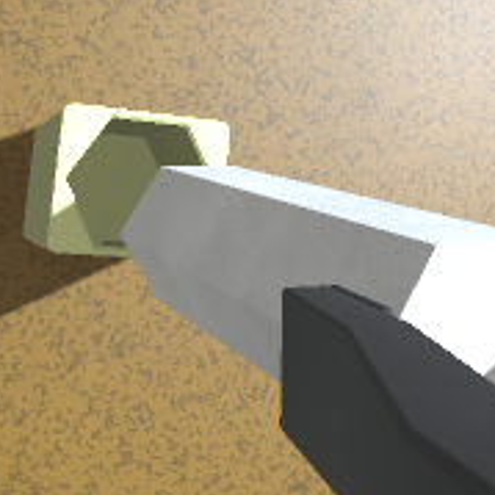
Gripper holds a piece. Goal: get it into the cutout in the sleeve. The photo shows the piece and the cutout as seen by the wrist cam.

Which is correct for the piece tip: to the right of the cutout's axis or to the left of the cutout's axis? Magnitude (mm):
Right, 11.1 mm
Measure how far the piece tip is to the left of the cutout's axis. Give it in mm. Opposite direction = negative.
-11.1
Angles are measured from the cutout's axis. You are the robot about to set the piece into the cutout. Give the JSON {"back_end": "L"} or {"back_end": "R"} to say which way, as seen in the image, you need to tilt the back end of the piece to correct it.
{"back_end": "L"}
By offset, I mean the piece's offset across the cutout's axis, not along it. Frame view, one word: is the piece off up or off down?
down
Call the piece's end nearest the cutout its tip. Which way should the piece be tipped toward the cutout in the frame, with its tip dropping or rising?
dropping
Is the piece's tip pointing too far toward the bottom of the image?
No
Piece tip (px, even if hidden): (194, 230)
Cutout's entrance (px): (142, 184)
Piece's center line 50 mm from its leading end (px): (269, 262)
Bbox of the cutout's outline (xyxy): [69, 118, 211, 250]
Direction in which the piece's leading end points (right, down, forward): [-0.53, -0.05, 0.84]
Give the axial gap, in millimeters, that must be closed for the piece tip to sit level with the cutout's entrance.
Can't tell exactly when looking along the axis: roughly 8 to 37 mm. A side view would settle it.
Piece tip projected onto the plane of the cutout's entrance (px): (182, 229)
